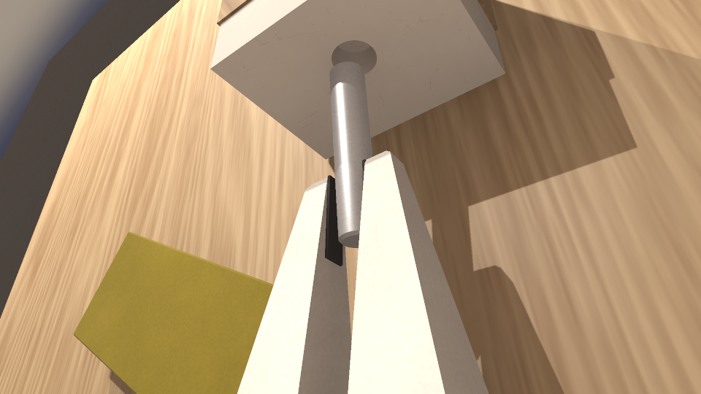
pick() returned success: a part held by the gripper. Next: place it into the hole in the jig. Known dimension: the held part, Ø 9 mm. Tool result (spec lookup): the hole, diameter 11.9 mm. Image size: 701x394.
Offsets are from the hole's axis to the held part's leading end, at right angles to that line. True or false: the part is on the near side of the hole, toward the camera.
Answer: False

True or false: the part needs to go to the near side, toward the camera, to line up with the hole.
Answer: True

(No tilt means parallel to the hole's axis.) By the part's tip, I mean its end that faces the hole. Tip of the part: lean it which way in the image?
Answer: Right

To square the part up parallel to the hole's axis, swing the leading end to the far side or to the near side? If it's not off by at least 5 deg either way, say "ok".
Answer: Far side
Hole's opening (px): (354, 59)
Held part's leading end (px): (346, 72)
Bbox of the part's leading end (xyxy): [332, 61, 361, 82]
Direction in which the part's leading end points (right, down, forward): [-0.06, -0.89, 0.46]
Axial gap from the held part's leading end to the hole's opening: 4.2 mm
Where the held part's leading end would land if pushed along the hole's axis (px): (346, 61)
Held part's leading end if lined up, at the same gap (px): (354, 70)
